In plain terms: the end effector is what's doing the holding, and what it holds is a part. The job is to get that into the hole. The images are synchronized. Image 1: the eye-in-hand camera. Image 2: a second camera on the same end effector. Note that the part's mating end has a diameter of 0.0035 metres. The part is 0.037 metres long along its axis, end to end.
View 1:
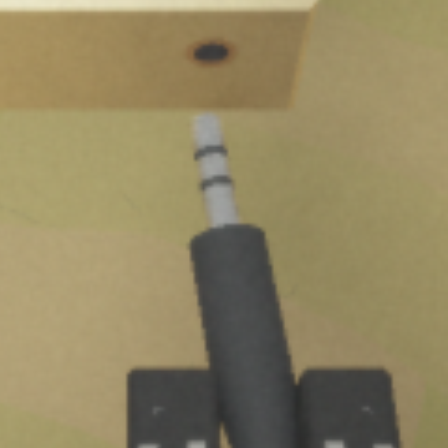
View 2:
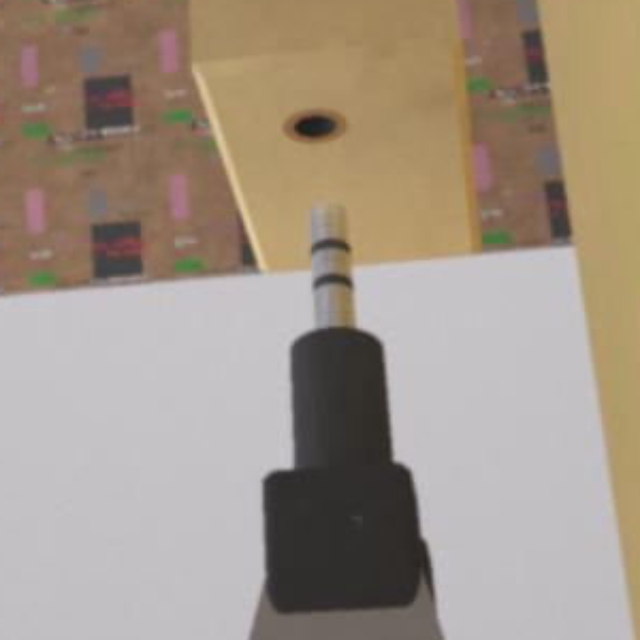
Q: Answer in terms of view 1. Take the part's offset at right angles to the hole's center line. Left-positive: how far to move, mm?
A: -1.2 mm
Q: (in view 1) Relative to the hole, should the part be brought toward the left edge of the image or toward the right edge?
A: It should be brought toward the right edge.
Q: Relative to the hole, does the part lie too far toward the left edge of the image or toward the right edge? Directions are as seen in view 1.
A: It lies too far toward the left edge.
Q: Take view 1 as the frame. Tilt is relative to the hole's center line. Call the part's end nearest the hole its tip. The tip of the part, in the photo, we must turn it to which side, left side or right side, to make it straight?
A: right
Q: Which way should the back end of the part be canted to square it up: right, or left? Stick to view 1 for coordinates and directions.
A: It should be canted left.
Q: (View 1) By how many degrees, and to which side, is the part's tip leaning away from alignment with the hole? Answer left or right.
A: 7 degrees, left
